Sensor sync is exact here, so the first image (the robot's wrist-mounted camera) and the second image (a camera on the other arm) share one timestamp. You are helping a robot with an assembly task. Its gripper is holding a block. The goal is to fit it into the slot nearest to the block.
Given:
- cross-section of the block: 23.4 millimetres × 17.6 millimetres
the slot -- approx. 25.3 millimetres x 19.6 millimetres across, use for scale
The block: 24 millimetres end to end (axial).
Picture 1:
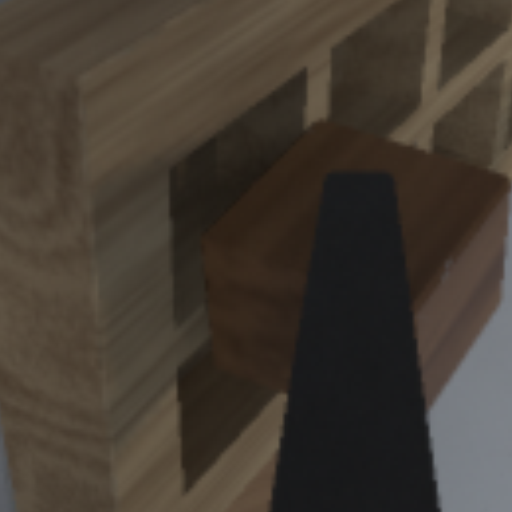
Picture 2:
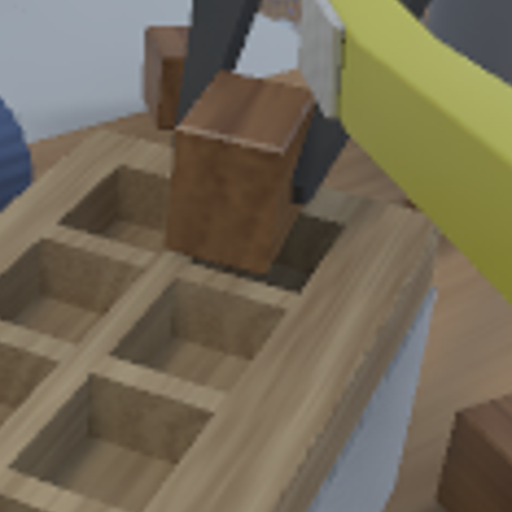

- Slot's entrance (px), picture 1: x=242, y=194
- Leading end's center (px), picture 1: x=262, y=238
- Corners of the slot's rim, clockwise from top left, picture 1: x=168, y=169, x=308, y=64, x=301, y=214, x=174, y=331
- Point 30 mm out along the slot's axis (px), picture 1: x=503, y=290
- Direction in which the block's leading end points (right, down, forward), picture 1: [-0.91, -0.31, 0.28]
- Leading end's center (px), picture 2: x=235, y=230
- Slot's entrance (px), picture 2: x=270, y=243
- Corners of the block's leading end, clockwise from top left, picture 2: x=209, y=189, x=297, y=210, x=263, y=274, x=168, y=250
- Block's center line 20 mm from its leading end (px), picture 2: x=248, y=127
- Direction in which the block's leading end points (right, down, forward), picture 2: [-0.03, 0.92, 0.40]
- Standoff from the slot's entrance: 2 mm
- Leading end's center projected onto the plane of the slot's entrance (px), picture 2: x=234, y=238
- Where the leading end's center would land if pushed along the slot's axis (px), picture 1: x=249, y=233
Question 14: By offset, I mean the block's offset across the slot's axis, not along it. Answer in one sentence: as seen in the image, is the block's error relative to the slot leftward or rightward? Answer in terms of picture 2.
Its error is leftward.
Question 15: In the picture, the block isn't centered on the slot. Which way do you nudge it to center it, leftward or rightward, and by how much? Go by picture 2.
Rightward, 6 mm
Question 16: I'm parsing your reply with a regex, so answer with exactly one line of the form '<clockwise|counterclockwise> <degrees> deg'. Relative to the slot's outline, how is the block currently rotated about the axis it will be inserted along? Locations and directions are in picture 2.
counterclockwise 5 deg
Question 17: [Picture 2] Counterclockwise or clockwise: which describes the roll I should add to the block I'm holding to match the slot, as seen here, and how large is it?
Clockwise, 5°.
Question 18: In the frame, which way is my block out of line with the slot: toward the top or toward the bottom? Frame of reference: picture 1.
bottom
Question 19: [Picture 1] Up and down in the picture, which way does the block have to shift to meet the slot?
Up
